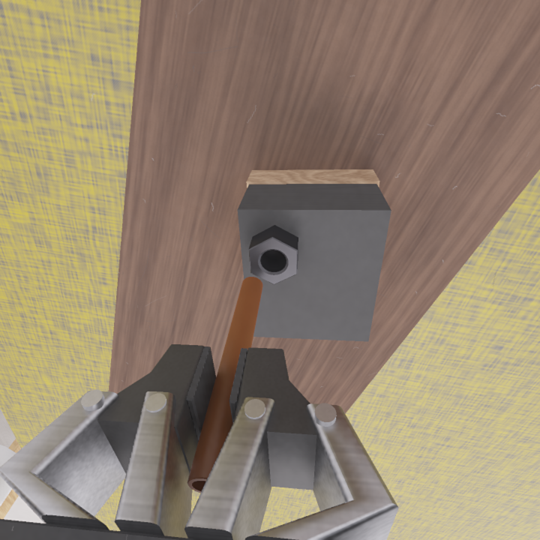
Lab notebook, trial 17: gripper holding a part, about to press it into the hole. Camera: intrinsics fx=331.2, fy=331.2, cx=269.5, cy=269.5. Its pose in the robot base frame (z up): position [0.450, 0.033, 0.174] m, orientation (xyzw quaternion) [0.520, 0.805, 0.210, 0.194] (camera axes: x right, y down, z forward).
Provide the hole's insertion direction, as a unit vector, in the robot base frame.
[0.00, 0.00, -1.00]
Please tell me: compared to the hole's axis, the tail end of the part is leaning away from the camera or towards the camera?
Away
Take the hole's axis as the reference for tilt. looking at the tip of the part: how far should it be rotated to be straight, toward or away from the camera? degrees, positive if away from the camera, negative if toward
+3°
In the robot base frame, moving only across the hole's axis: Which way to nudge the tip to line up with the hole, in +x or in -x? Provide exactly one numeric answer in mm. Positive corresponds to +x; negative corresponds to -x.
-10.3
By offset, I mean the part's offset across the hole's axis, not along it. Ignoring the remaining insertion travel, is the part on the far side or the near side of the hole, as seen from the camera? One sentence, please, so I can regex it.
It is on the far side.
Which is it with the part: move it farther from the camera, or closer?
Move it closer to the camera, 9.2 mm.
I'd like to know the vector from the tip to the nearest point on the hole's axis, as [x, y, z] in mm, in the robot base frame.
[-10.3, 4.3, 0.0]
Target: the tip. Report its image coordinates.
(252, 285)
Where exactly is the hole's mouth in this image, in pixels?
(273, 262)
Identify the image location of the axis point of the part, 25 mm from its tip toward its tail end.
(242, 329)
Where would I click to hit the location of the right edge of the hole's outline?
(286, 265)
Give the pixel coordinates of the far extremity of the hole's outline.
(270, 273)
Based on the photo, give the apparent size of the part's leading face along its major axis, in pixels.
21
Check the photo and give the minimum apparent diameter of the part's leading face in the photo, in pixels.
16
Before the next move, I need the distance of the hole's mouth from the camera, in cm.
13.5 cm
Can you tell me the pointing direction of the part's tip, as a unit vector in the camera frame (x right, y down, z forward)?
[0.10, -0.58, 0.81]
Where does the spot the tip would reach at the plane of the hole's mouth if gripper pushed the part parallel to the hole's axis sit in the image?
(254, 277)
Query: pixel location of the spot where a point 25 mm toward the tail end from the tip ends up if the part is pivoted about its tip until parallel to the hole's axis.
(242, 326)
